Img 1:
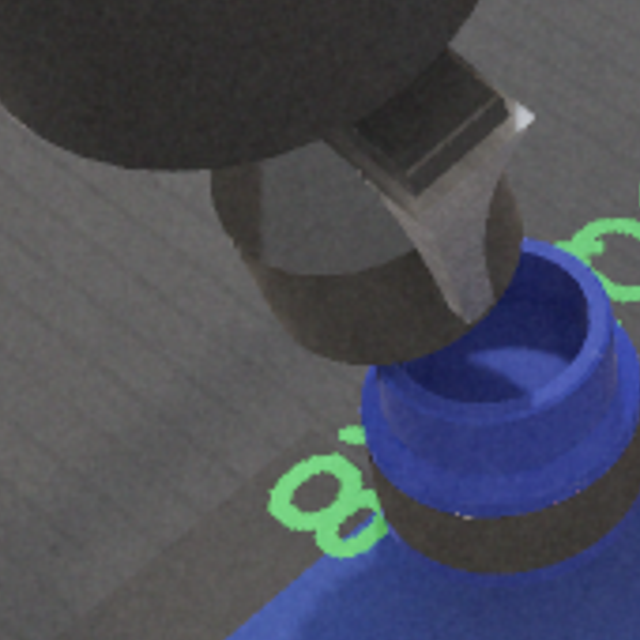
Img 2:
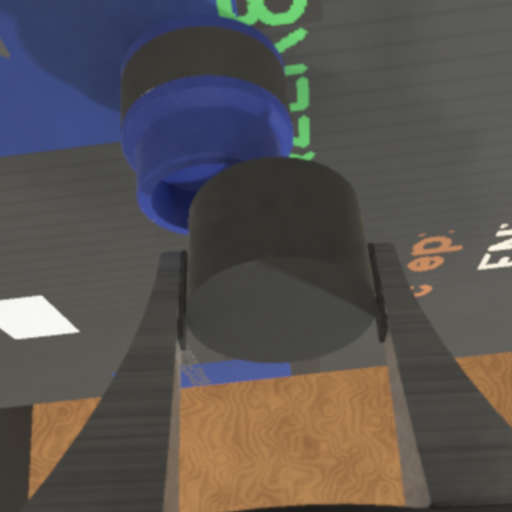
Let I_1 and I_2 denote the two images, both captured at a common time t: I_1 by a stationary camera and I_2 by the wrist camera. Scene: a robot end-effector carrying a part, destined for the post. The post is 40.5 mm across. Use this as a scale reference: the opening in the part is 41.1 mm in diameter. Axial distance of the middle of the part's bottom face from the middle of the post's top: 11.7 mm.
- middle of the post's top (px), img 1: (491, 324)
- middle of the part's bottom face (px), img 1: (393, 249)
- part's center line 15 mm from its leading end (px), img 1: (370, 202)
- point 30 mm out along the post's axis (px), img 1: (472, 205)
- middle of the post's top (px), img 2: (212, 200)
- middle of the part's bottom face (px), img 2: (275, 221)
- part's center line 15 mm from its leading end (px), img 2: (278, 267)
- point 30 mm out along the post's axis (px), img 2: (219, 301)
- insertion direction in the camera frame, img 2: [-0.09, -0.93, 0.37]
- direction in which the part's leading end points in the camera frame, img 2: [-0.04, -0.84, 0.54]
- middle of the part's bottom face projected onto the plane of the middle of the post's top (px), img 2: (270, 182)
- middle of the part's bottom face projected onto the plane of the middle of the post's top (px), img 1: (401, 294)
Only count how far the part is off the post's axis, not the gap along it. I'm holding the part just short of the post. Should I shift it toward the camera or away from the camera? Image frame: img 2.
I should shift it away from the camera.
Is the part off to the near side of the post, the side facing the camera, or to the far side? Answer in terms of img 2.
near
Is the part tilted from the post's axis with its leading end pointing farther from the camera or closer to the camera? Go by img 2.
farther
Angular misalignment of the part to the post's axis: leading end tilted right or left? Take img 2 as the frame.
right
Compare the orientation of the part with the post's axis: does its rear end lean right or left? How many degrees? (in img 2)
3° left
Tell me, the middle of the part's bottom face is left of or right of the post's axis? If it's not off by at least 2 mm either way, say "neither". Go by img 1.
left
